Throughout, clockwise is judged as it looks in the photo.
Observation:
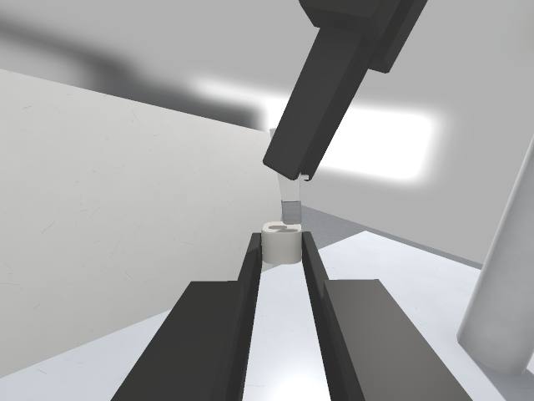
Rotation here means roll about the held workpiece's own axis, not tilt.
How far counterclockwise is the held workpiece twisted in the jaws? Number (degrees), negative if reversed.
23
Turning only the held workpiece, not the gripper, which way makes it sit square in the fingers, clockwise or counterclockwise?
Clockwise
